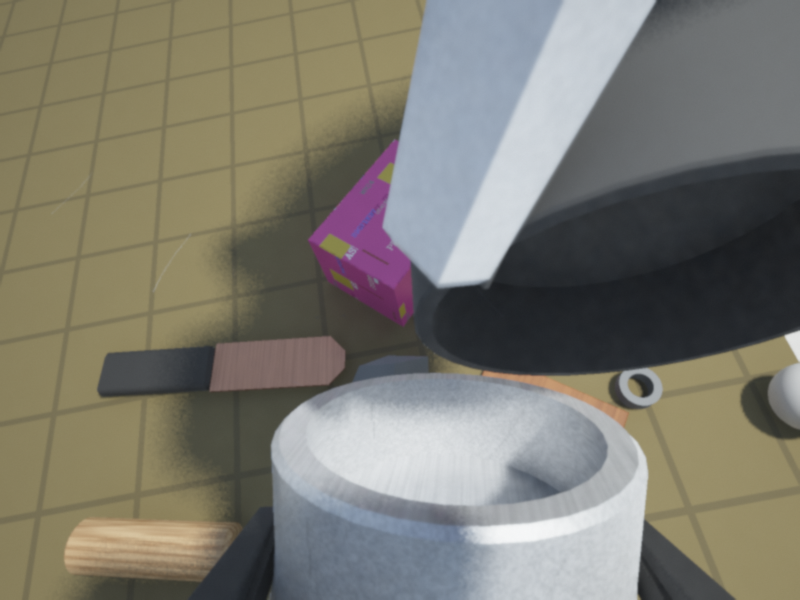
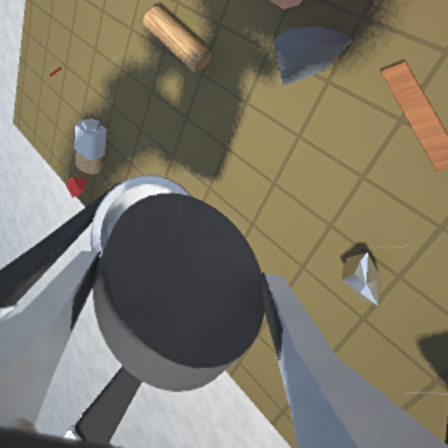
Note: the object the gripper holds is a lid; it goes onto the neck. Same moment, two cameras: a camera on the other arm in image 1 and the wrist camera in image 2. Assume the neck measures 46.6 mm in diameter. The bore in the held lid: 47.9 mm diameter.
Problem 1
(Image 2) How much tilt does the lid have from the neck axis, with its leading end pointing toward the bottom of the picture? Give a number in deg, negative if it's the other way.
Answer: 26

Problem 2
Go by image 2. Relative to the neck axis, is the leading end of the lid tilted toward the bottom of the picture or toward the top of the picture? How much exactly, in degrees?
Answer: down, 26°

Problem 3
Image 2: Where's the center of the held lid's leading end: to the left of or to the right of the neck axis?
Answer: right

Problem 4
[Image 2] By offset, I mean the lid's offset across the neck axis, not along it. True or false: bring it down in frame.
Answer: False

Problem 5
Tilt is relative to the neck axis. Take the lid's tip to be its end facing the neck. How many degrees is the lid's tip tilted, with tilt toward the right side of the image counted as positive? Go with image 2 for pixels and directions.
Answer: -21°

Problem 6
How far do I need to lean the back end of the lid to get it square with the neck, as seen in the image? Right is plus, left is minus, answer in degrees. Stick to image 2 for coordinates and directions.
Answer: -21°

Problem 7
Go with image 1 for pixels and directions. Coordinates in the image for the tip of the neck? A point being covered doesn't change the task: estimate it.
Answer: x=452, y=423

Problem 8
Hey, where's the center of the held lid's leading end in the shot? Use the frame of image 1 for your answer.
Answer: x=646, y=311

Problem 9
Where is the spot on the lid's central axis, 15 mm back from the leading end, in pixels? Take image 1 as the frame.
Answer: x=615, y=200

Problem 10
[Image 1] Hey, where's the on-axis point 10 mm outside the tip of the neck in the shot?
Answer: x=454, y=350

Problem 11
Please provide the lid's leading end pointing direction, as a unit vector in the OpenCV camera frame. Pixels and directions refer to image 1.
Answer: [0.04, 0.91, -0.41]

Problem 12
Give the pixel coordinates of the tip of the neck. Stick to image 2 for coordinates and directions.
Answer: x=147, y=232

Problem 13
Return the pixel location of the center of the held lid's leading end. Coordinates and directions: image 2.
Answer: x=169, y=291

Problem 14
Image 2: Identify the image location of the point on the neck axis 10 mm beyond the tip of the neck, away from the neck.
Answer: x=145, y=229

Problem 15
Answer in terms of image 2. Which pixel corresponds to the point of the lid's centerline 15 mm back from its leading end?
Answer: x=185, y=268

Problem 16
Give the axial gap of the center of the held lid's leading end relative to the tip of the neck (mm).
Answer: 16.7 mm

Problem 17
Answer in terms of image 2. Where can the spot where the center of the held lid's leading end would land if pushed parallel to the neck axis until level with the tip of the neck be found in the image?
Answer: x=170, y=290

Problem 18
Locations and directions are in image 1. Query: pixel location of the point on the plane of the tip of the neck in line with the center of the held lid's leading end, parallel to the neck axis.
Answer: x=633, y=451

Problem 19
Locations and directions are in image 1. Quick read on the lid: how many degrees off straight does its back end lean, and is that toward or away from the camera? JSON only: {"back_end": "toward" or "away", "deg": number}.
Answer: {"back_end": "away", "deg": 32}

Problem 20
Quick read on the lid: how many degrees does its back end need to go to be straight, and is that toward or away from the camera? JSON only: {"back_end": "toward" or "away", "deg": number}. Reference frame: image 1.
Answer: {"back_end": "toward", "deg": 32}
